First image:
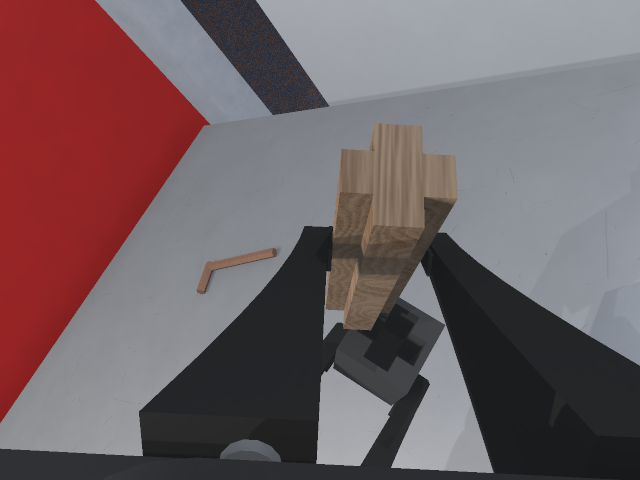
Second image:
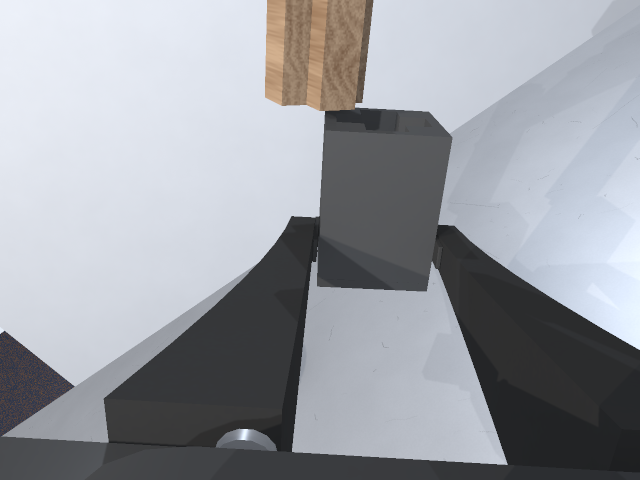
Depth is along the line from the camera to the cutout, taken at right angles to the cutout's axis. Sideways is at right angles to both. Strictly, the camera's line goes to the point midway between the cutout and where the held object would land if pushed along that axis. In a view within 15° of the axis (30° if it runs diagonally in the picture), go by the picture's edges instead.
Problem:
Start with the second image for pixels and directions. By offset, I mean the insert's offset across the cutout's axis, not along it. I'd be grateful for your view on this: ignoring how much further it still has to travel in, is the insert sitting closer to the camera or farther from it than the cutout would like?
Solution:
farther

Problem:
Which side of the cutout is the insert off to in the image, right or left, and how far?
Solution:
Left, 16.5 mm

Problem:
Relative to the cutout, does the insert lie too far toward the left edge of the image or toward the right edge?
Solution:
It lies too far toward the left edge.

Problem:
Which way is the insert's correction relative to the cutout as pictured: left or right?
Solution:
Right
